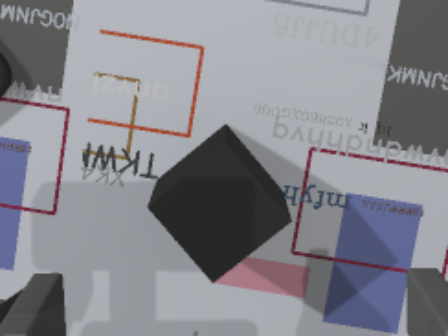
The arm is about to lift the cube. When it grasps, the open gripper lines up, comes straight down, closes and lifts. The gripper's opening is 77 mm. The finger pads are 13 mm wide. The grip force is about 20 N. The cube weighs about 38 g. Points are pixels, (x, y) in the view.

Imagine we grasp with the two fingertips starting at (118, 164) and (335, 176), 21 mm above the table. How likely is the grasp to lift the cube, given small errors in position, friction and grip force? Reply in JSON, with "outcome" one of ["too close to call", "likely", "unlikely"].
{"outcome": "unlikely"}
